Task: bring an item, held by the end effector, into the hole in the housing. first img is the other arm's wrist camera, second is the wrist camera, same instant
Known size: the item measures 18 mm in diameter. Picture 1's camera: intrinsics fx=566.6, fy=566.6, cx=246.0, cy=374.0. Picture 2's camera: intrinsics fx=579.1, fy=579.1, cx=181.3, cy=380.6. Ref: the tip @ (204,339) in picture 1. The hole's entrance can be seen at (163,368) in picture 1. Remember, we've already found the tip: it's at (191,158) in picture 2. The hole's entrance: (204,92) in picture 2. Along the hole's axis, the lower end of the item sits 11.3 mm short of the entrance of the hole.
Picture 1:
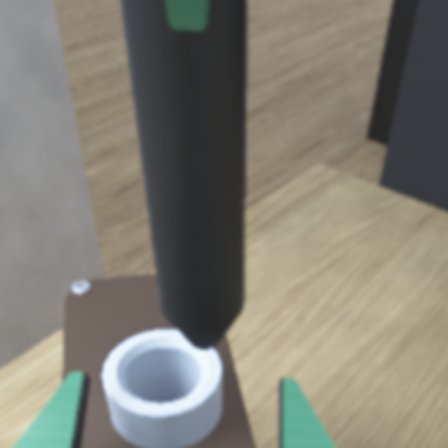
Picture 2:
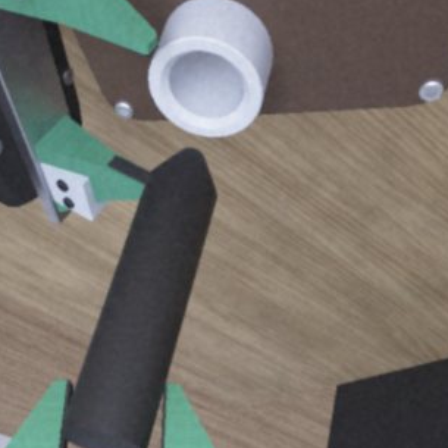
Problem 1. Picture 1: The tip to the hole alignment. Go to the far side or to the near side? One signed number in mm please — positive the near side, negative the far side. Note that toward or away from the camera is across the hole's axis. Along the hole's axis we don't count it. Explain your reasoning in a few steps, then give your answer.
Picture 1: tip at (204,339), hole at (163,368)
Picture 2: tip at (191,158), hole at (204,92)
Let g be the gap along the axis, d the offset away from picture 1's camera, and s the offset to the right in picture 1
s ≈ 10.1 mm
In picture 1 it looks 5.6 mm out along the axis: 0.69 g + 0.72 d - 0.04 s = 5.6
In picture 2 it looks 15.2 mm out along the axis: 0.68 g - 0.3 d + 0.67 s = 15.2
Solving: g = 11.3 mm, d = -2.5 mm
Answer: -2.5
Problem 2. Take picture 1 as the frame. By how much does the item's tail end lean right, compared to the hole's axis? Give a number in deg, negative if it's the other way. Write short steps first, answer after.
Tip at (204,339)
50 mm back along its center line: (191,115)
If it were straight, that would be at (198,116)
The difference has a component of 7.2 px left
At about 6.16 px/mm, that's 7.2 / 6.16 = 1.2 mm
Its tail end leans asin(1.2 / 50) = 1° that way, so its tip points right
Answer: -1
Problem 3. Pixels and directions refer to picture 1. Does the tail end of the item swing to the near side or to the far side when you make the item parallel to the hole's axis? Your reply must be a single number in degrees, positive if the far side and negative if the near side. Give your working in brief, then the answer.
Tip at (204,339)
50 mm back along its center line: (191,115)
If it were straight, that would be at (198,116)
The difference has a component of 0.8 px to the far side
At about 2.61 px/mm, that's 0.8 / 2.61 = 0.3 mm
Its tail end leans asin(0.3 / 50) = 0° that way
Answer: 0
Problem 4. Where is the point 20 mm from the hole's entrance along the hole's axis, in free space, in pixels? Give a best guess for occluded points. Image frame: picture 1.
(156,305)
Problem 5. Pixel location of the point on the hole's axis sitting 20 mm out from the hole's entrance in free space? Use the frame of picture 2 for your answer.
(185,154)
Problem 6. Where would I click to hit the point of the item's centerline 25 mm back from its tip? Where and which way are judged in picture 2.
(167,236)
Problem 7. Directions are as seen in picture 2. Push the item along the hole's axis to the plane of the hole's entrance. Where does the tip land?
(201,125)
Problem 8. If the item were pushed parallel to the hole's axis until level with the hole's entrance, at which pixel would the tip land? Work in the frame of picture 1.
(205,373)
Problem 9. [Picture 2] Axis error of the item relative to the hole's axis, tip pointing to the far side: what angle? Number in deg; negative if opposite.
1
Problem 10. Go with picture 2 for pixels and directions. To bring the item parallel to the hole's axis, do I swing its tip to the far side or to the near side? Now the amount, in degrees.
1 degree to the near side
